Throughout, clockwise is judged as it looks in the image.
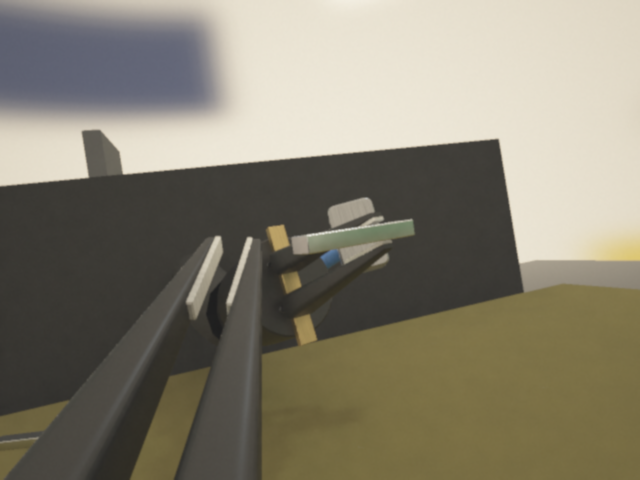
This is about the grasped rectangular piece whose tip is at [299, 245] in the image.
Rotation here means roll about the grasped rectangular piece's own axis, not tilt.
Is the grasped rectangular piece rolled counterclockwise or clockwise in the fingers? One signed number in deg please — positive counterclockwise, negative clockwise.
-17
